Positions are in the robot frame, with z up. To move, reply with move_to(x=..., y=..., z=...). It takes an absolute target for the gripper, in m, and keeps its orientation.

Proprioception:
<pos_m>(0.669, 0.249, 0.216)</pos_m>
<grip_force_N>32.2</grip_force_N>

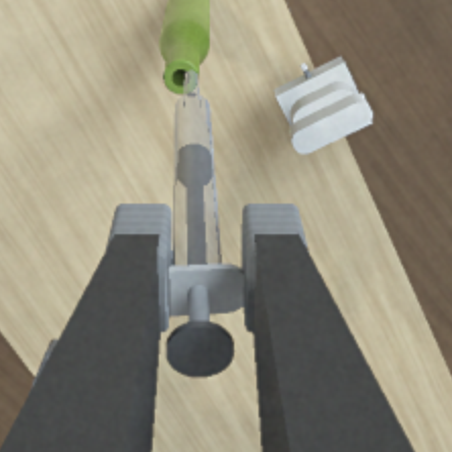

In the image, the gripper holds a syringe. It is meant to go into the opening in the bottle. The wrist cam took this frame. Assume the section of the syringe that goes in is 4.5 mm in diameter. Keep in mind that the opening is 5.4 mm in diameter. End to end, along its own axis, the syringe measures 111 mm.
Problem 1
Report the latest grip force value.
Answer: 32.2 N
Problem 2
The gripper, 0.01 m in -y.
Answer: move_to(x=0.669, y=0.239, z=0.216)
